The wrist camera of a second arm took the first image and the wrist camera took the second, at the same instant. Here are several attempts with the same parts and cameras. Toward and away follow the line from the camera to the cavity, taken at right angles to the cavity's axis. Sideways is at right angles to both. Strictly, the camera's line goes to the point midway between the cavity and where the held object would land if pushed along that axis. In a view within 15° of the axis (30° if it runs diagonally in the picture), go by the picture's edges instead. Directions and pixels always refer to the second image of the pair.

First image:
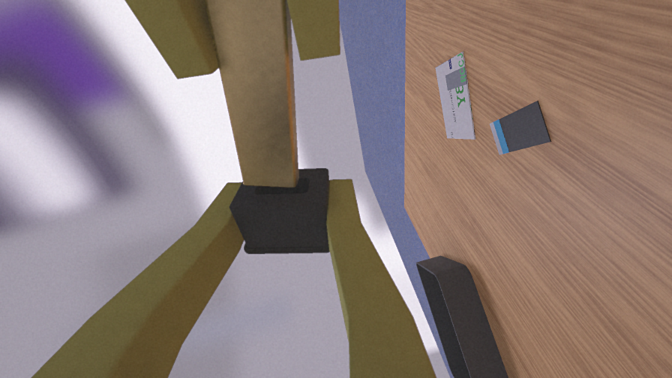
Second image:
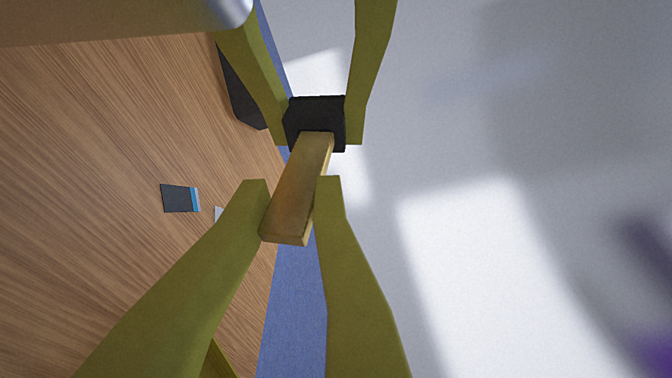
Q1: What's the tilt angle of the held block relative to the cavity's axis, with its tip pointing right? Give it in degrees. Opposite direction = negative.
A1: +3

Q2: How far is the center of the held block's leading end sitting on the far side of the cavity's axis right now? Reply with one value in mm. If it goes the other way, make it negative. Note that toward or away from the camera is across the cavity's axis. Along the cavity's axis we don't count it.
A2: -2.9

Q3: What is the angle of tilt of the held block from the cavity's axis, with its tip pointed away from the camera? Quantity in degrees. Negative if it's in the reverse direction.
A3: -7

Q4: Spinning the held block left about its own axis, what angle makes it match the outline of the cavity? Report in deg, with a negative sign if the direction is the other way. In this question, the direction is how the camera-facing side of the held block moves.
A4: 0

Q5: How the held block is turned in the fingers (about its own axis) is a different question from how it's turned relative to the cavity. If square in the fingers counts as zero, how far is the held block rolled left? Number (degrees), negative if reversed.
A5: +1
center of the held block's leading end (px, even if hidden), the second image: (317, 137)
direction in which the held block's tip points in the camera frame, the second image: [0.17, -0.76, 0.62]

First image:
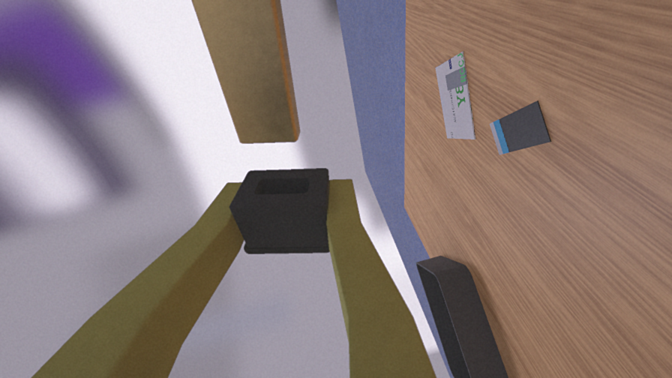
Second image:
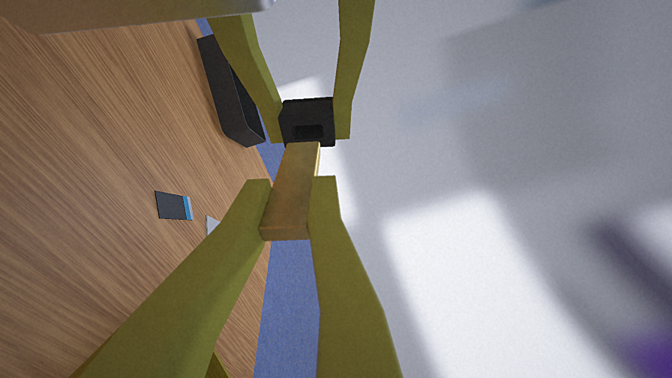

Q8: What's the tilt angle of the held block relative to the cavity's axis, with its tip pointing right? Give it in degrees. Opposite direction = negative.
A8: 0

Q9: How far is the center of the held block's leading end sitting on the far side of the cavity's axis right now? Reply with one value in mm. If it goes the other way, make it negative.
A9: 0.0

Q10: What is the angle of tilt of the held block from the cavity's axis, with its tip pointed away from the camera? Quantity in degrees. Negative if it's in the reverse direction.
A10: 0

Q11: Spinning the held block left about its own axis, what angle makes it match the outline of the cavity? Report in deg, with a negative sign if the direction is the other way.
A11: 0

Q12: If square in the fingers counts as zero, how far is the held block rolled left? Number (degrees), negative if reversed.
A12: 0
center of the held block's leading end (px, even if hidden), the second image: (304, 147)
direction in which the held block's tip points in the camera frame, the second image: [0.01, -0.64, 0.77]

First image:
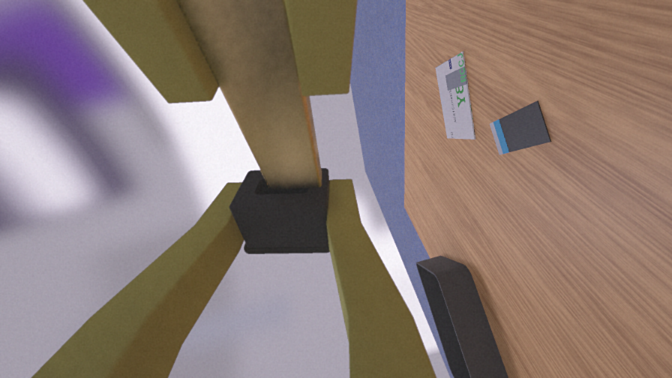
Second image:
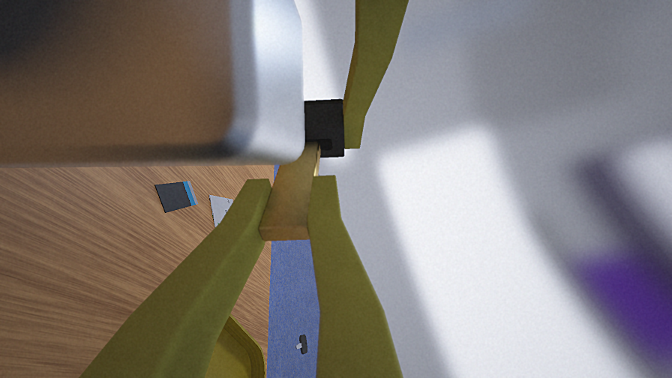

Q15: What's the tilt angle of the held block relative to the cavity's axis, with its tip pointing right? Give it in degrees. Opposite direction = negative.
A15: +3

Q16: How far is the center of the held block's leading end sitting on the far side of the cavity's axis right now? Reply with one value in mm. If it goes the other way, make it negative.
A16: -0.5

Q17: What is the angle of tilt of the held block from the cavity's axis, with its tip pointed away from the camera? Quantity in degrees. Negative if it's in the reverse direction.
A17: +16

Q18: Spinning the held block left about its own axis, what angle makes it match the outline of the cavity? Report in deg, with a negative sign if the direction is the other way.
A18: -1

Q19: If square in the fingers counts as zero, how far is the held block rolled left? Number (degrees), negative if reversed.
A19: 0
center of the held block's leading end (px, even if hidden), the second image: (304, 147)
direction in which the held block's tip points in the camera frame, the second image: [0.01, -0.64, 0.77]

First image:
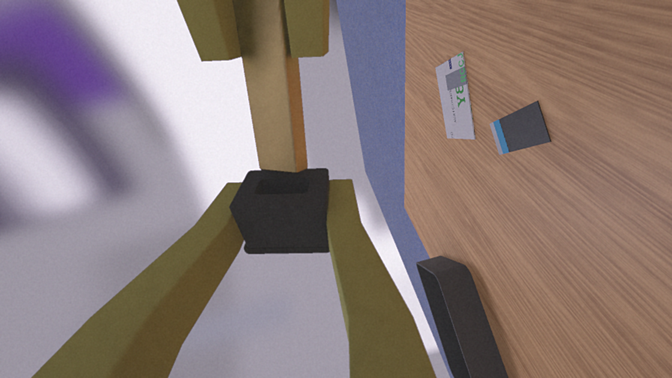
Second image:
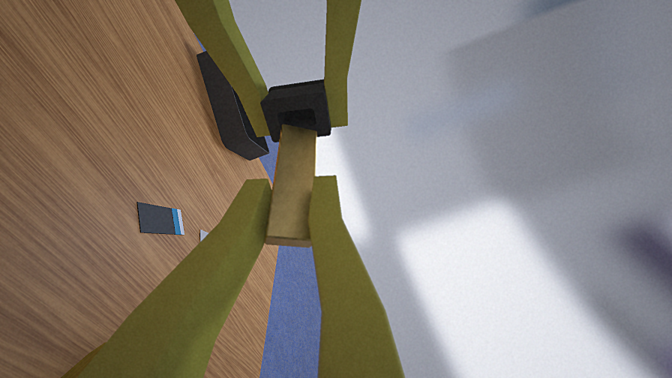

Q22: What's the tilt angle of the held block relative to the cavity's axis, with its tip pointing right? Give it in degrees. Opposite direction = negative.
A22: -11

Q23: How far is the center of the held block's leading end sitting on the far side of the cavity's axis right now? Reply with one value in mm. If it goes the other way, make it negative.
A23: +4.7

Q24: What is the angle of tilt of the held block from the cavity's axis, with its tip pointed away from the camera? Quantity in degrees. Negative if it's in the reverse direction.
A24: -16

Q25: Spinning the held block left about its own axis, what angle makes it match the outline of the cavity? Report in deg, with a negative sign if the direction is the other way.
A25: +24

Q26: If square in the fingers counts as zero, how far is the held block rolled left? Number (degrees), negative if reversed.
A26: -21
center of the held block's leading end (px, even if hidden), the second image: (298, 132)
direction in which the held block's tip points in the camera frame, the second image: [-0.03, -0.82, 0.57]

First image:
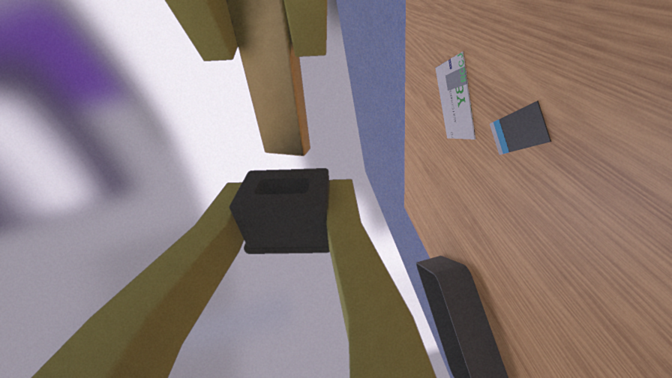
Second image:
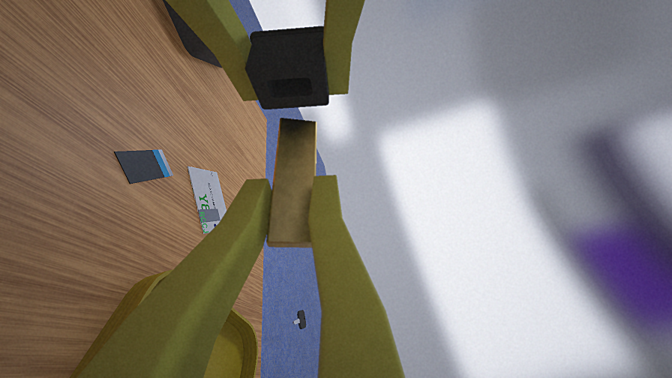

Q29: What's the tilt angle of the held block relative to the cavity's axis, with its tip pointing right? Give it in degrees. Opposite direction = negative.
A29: -1

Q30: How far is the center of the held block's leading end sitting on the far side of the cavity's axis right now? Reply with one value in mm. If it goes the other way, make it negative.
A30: +16.3

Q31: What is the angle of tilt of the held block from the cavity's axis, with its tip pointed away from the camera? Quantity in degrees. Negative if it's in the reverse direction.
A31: -3

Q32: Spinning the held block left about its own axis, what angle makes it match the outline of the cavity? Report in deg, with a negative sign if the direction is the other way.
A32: +14

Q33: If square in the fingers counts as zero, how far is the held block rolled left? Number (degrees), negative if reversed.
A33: -14
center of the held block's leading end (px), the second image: (298, 124)
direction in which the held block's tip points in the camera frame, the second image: [-0.02, -0.90, 0.44]
